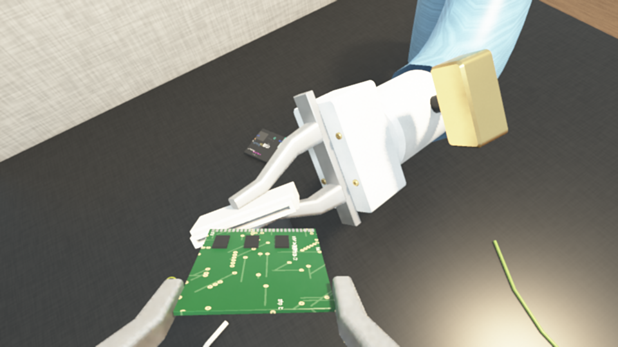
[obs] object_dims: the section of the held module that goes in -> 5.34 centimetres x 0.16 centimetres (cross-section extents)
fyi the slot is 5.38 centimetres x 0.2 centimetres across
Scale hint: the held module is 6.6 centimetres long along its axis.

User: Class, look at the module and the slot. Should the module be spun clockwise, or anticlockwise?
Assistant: anticlockwise
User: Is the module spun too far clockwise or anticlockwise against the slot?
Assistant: clockwise
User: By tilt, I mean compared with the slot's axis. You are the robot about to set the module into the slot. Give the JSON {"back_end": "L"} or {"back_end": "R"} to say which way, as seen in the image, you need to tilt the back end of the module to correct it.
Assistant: {"back_end": "L"}
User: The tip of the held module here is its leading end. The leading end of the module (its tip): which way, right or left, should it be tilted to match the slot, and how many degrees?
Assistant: Right, 3°
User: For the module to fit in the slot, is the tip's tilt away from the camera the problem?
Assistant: Yes
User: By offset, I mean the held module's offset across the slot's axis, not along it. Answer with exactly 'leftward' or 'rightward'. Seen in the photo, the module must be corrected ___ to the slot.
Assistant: leftward
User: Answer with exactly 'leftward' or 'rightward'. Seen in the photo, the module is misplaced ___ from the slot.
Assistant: rightward
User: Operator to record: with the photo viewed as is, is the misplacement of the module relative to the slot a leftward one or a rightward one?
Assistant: Rightward
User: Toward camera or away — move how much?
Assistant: 4 mm away from the camera.
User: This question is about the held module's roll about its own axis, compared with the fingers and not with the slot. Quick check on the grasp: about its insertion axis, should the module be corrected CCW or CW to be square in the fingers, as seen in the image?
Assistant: CCW
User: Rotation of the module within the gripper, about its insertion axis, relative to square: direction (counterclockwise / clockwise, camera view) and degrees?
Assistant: clockwise, 2°
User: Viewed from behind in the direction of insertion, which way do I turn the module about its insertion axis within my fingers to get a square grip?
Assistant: Anticlockwise
